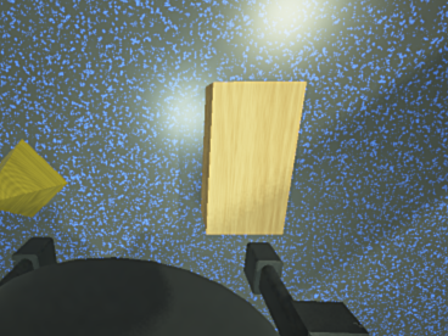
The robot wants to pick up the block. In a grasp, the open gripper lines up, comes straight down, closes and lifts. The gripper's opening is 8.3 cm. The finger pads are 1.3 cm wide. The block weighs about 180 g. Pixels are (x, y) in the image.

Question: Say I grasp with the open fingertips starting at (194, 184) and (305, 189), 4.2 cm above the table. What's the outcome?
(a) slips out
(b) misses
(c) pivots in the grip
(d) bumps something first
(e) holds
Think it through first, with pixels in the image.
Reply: Way in: clear.
The fingers overlap it by 0.5 cm from their tips.
Width at the pads: 5.9 cm
Once gripped, the pads press on it head-on.
Weight: about 180 g
Center of mass: (243, 158), 1.8 cm horizontally from the middle of where it's gripped
The pads can hold that.
Answer: e
